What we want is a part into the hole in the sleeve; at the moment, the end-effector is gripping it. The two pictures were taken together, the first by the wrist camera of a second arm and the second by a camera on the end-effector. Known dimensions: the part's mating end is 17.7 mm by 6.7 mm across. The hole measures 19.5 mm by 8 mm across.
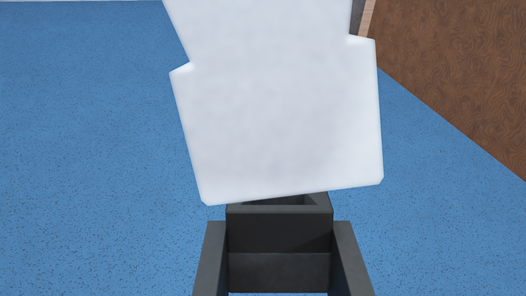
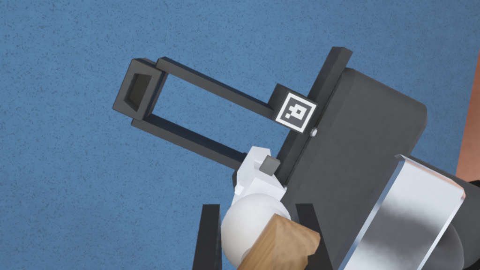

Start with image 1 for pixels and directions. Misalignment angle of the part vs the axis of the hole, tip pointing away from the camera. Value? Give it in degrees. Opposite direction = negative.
+4
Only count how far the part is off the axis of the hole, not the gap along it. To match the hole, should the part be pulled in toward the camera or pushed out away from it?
Pushed out
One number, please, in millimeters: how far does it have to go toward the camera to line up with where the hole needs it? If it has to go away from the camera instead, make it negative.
-59.9 mm
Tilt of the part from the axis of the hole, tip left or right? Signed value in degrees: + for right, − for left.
+9
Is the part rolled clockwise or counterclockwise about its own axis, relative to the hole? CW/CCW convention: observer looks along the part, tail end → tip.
clockwise
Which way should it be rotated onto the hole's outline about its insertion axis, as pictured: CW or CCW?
CCW
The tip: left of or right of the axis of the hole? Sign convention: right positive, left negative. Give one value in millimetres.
+1.8
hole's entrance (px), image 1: (278, 198)
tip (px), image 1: (290, 179)
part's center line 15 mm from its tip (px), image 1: (267, 35)
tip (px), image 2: (251, 161)
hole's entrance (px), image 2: (136, 90)
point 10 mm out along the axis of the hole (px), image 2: (131, 92)
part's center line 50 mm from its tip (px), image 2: (256, 236)
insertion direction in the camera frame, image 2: [-0.01, -0.21, 0.98]
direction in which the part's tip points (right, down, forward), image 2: [0.00, -0.38, 0.93]
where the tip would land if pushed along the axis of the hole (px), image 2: (249, 144)
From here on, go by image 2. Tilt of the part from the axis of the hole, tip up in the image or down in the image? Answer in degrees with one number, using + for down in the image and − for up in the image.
-10
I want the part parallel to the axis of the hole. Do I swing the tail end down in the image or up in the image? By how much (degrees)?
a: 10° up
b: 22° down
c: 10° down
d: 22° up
a
